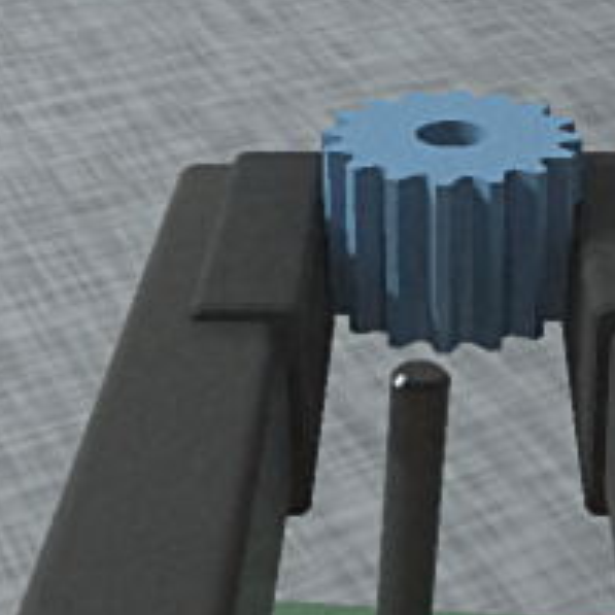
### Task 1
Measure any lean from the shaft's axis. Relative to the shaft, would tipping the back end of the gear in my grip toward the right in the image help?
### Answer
Yes
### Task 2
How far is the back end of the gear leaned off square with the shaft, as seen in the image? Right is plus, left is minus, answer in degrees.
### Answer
-4°
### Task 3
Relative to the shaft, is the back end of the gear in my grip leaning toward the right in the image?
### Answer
No
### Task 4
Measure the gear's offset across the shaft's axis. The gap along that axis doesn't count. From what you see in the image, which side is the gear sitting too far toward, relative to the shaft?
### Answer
The right
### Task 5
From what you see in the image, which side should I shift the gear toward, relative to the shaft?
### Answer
The left
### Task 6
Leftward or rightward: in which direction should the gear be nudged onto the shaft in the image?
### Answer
Leftward
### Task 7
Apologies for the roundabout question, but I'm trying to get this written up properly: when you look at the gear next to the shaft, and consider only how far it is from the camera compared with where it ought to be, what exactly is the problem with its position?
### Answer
It's too close to the camera
